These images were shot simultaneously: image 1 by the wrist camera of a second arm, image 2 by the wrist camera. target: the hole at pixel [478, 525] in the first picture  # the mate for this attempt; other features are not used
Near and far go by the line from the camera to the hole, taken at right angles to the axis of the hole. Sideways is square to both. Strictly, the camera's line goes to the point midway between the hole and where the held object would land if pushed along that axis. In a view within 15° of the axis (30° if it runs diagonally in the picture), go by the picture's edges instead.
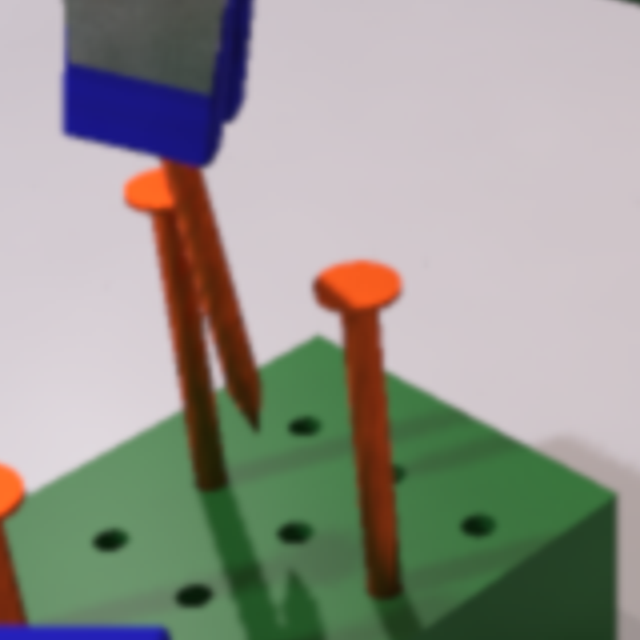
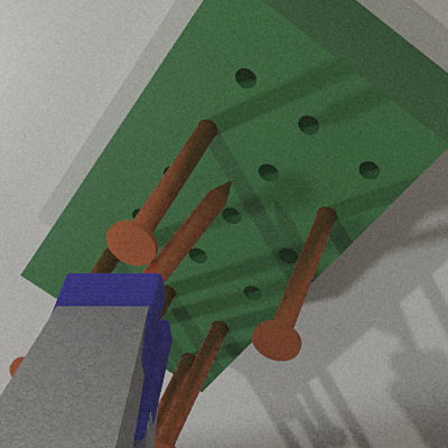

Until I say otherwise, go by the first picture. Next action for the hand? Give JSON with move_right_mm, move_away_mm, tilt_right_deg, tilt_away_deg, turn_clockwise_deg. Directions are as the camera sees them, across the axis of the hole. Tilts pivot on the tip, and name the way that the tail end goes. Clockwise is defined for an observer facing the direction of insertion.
{"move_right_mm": 25.9, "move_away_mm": -7.4, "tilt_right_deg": 7, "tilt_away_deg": -1, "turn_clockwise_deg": 0}

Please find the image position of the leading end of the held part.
(257, 431)

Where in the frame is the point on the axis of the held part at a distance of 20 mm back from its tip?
(216, 290)

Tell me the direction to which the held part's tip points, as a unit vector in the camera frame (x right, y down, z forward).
[0.13, 0.77, 0.62]

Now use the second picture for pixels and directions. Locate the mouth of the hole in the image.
(369, 170)

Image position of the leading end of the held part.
(230, 182)

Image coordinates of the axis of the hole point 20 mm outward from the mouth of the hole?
(349, 224)

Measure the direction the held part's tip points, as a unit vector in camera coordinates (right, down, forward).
[0.32, -0.57, 0.75]

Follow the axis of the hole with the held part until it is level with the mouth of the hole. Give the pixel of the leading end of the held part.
(247, 152)

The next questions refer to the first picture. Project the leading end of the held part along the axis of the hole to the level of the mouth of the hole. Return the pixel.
(267, 508)

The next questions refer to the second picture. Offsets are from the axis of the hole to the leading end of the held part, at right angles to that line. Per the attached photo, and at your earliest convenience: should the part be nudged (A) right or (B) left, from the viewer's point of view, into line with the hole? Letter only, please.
A

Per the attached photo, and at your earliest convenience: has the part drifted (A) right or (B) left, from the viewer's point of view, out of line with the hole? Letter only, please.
B
